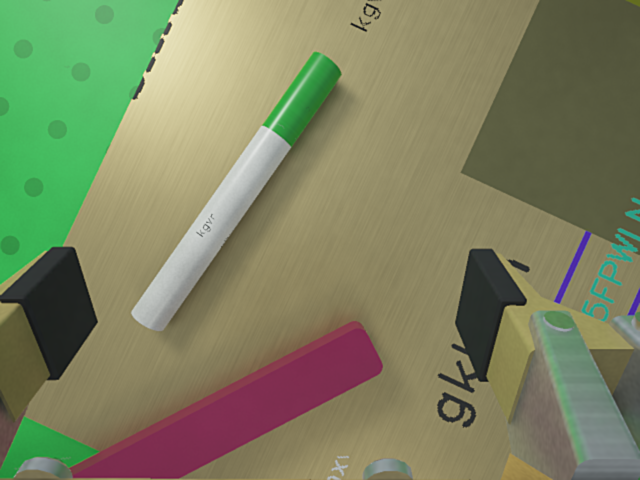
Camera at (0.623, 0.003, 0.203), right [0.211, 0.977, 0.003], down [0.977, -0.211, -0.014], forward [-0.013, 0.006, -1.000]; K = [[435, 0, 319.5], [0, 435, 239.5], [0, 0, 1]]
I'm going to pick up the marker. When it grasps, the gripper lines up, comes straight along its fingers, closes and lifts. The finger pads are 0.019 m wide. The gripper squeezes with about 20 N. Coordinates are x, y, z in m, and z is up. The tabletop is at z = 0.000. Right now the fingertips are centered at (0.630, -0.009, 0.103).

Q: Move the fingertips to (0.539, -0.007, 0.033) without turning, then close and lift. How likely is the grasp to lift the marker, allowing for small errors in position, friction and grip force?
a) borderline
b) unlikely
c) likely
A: b
